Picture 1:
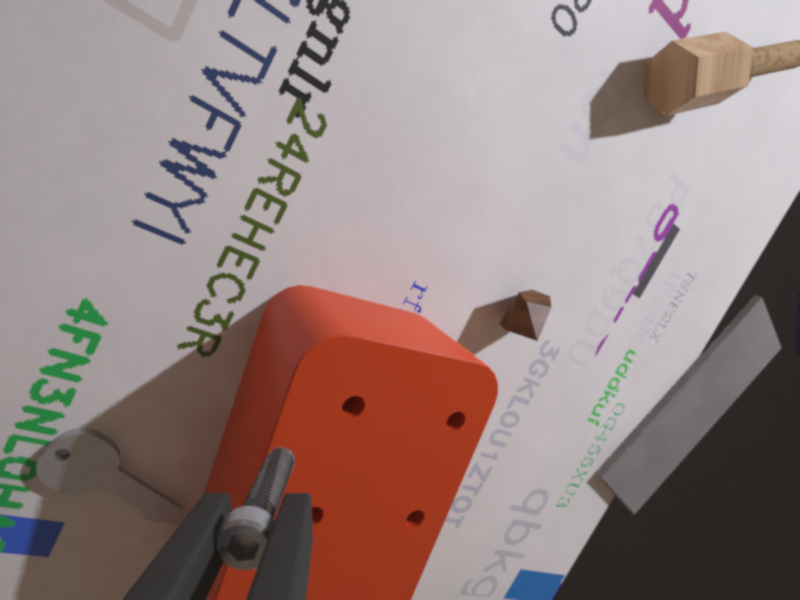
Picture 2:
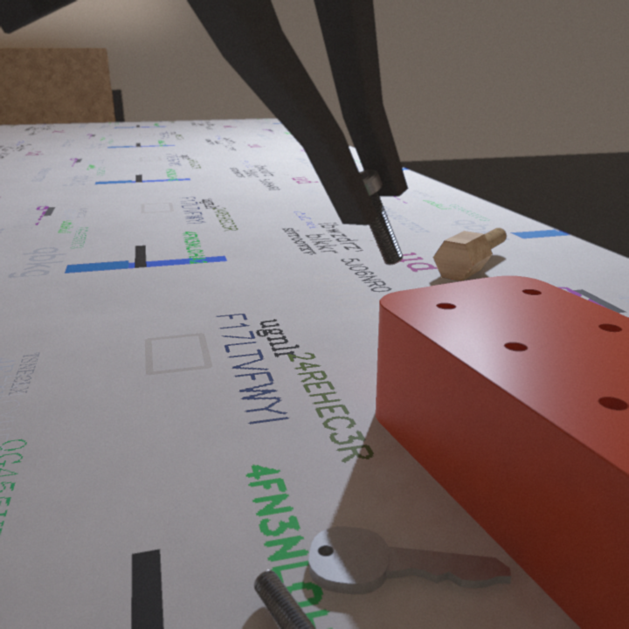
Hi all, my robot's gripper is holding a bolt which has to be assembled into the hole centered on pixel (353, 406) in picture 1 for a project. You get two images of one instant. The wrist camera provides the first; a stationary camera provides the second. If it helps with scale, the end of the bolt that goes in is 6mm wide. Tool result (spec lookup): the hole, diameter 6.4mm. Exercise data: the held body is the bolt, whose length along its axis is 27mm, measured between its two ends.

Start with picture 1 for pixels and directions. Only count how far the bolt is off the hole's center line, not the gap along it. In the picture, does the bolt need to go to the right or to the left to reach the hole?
It needs to go to the right.
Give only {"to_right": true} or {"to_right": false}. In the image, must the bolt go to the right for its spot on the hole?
{"to_right": true}
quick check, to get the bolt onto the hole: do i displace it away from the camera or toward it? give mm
away from the camera, 11.4 mm
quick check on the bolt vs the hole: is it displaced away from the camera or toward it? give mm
toward the camera, 11.4 mm
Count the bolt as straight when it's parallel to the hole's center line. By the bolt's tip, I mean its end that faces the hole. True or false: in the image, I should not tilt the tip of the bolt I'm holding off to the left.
False
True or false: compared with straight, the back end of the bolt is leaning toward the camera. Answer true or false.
true
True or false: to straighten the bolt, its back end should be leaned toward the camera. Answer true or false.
false
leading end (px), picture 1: (281, 459)
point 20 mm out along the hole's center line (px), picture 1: (382, 450)
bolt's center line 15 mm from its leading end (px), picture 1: (262, 502)
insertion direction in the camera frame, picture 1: [-0.41, -0.31, 0.86]
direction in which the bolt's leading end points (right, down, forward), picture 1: [0.00, -0.20, 0.98]
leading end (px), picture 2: (394, 259)
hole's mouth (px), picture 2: (446, 306)
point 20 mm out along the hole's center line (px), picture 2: (450, 245)
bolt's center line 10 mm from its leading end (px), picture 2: (382, 230)
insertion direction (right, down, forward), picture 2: [0.00, 0.93, 0.37]
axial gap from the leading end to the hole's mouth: 19.3 mm
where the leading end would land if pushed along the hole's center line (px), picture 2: (391, 321)
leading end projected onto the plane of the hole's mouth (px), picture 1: (264, 412)
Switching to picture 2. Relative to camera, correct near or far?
Far
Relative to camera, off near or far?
Near
